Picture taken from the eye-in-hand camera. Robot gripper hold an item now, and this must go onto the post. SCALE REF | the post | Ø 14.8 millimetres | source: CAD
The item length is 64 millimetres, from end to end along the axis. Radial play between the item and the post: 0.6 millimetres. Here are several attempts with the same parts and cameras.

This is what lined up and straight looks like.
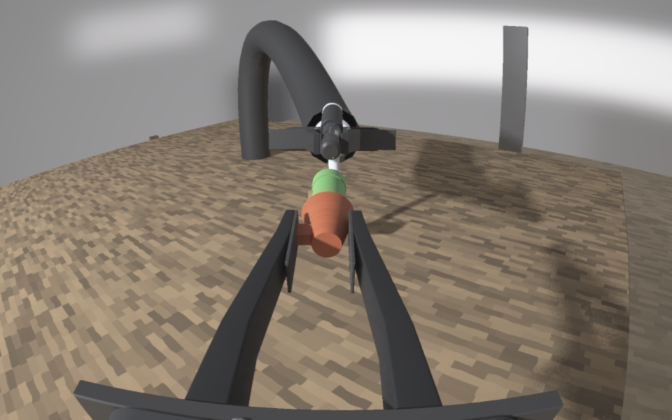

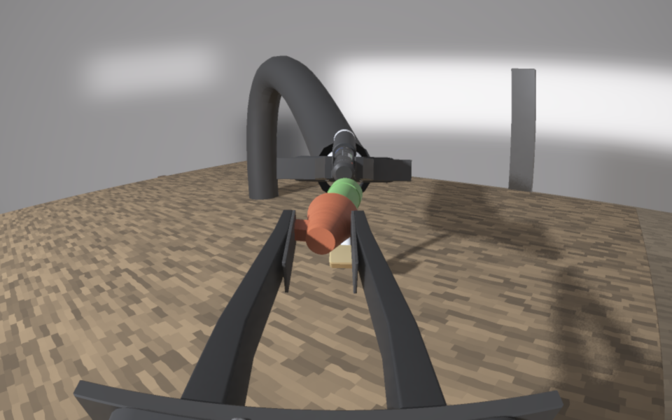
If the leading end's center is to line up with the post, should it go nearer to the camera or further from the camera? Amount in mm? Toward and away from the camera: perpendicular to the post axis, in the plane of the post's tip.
nearer, 4.5 mm
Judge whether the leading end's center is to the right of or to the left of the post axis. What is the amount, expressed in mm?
right, 1.6 mm
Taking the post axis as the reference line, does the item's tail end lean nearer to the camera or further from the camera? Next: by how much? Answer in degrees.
further, 0.1°

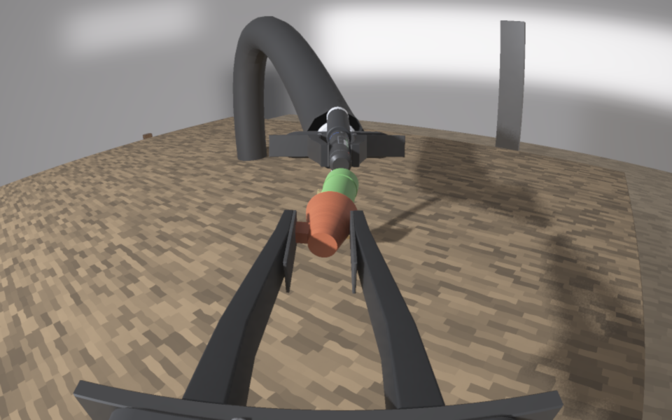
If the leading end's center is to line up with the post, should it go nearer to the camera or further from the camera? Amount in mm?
nearer, 0.1 mm
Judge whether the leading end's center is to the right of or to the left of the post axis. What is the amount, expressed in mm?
right, 0.1 mm
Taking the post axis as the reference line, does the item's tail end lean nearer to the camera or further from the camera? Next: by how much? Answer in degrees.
nearer, 0.8°

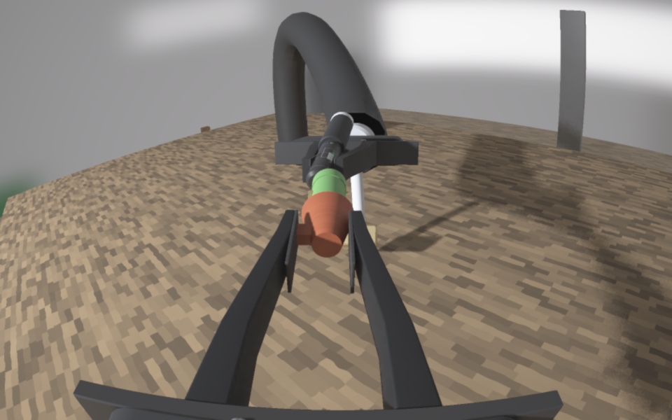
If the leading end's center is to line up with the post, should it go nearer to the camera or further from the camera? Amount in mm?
further, 3.1 mm
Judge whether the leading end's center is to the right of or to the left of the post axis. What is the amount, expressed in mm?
right, 6.9 mm
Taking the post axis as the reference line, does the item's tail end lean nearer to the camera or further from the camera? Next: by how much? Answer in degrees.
nearer, 5.0°

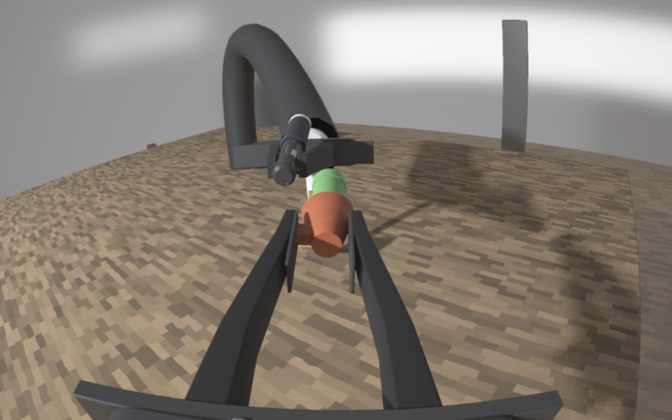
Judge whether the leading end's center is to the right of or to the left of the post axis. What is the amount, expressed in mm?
right, 27.9 mm
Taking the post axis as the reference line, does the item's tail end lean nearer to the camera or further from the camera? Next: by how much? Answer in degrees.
0.0°

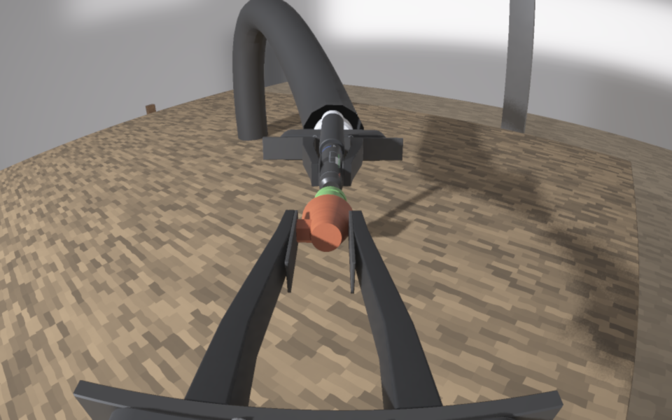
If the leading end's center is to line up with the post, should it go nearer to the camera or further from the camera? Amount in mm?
nearer, 0.4 mm
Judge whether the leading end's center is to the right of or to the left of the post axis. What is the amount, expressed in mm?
0.0 mm
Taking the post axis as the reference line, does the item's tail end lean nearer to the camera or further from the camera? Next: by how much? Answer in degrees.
nearer, 19.9°

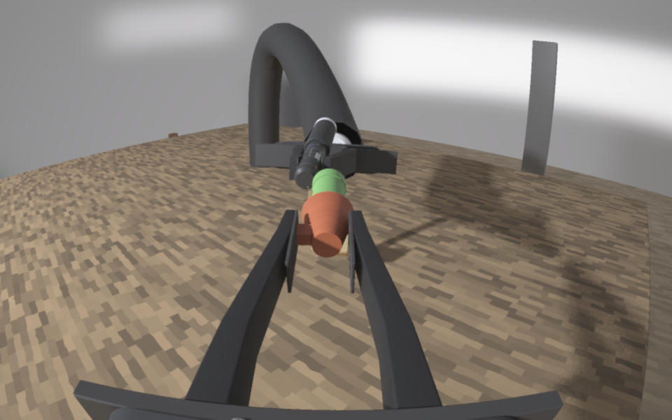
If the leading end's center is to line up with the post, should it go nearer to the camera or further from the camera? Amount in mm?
further, 5.0 mm
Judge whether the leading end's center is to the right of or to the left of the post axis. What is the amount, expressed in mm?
right, 14.5 mm

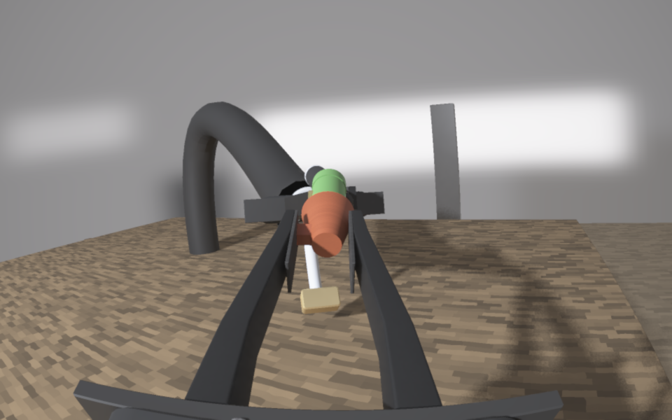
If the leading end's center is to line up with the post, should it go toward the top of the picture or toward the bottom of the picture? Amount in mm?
down, 13.6 mm
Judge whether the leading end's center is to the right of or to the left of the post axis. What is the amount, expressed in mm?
left, 9.0 mm
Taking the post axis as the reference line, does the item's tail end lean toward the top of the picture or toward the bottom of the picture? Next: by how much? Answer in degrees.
down, 14.8°
